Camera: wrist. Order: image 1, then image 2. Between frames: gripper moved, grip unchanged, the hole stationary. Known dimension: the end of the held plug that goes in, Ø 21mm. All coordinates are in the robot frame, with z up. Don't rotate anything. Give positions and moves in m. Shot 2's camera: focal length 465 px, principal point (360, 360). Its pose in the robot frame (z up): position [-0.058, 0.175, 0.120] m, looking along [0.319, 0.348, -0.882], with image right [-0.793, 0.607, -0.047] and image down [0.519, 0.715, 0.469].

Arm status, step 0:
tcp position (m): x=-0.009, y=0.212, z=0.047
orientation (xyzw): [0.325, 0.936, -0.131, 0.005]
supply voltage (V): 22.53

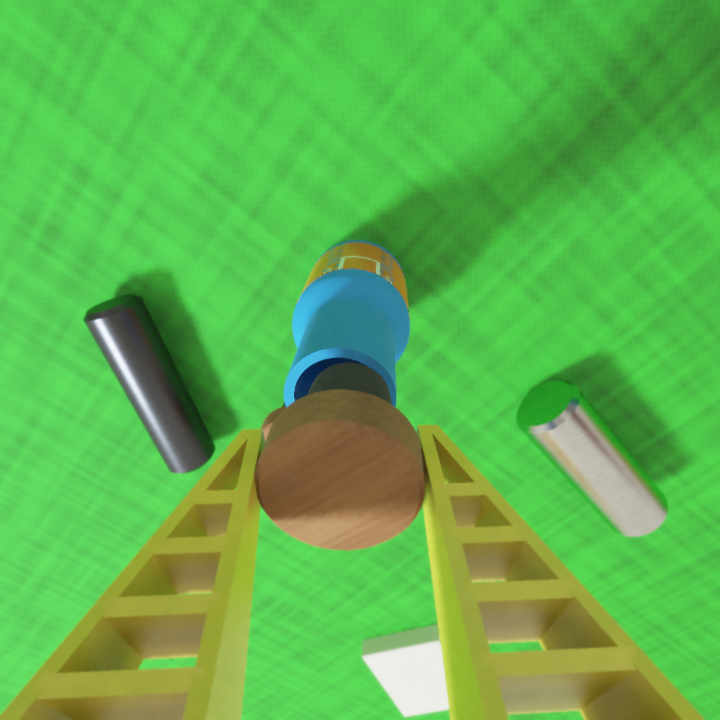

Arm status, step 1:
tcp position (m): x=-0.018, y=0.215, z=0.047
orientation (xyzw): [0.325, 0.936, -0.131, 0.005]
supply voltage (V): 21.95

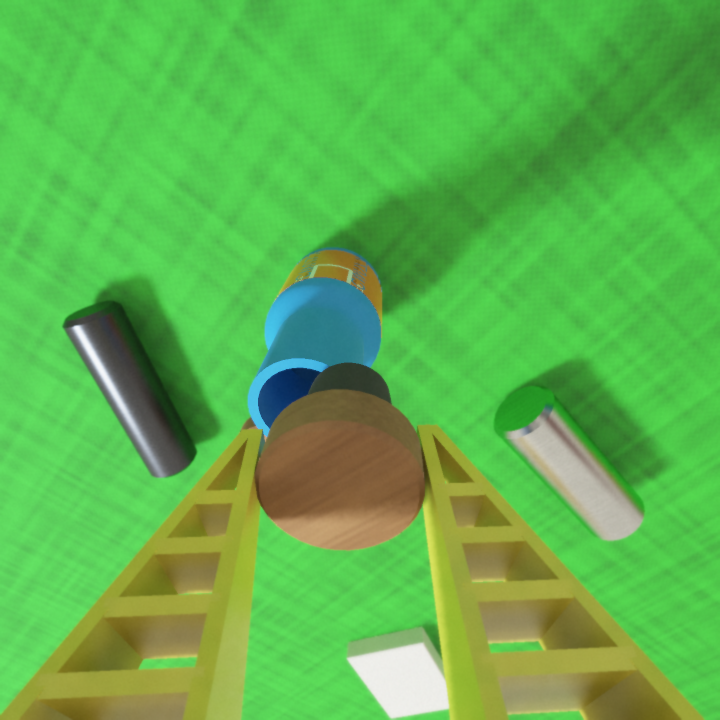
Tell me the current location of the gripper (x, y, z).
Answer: x=-0.018, y=0.215, z=0.047
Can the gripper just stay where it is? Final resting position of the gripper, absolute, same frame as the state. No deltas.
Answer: x=-0.018, y=0.215, z=0.047
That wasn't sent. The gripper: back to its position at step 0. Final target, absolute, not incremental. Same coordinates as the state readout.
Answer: x=-0.009, y=0.212, z=0.047
